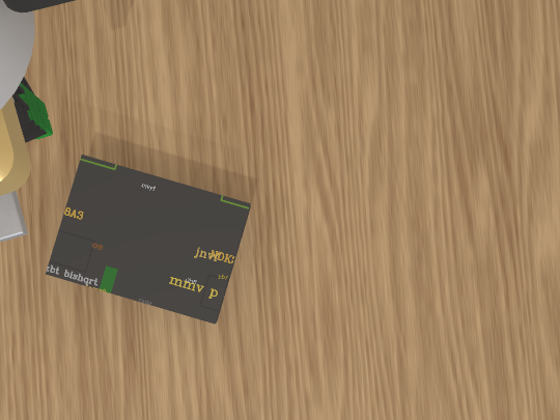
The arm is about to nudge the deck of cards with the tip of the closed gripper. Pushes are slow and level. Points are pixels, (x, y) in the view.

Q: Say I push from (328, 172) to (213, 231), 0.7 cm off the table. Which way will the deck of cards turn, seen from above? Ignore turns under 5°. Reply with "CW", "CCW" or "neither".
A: neither
